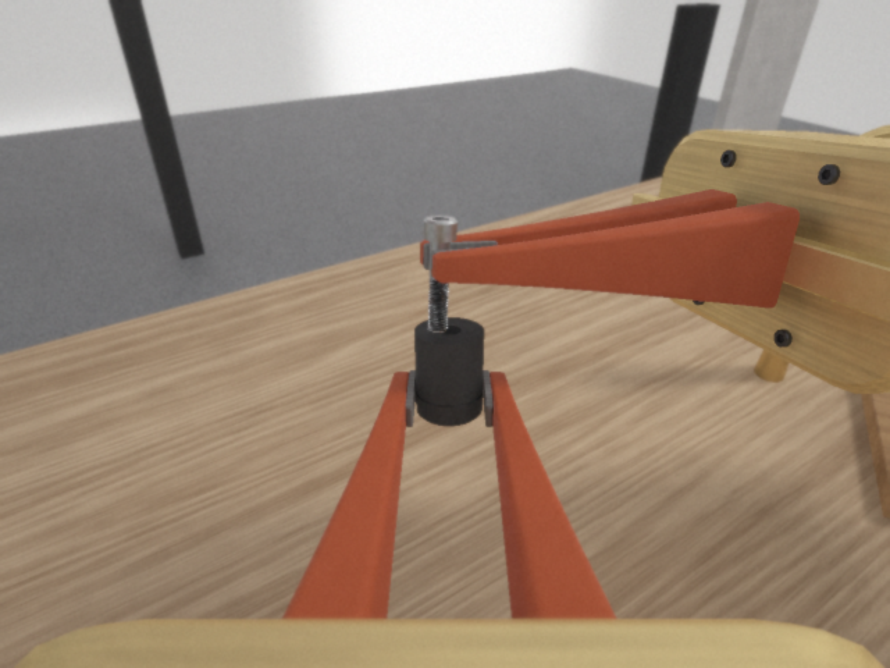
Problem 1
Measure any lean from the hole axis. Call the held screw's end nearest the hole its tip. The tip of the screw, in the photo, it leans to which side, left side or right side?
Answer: left

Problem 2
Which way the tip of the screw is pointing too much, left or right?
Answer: It points too much to the left.

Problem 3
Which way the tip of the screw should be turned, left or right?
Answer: It should be turned to the right.

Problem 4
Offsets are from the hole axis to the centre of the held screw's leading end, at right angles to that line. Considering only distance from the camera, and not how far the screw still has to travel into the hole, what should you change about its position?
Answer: Move it farther from the camera

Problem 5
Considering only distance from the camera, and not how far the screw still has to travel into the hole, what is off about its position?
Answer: It is too close to the camera

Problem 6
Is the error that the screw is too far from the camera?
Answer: No

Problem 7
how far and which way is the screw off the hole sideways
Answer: 3 mm left

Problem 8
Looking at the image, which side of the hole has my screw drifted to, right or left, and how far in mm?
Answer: Left, 3 mm
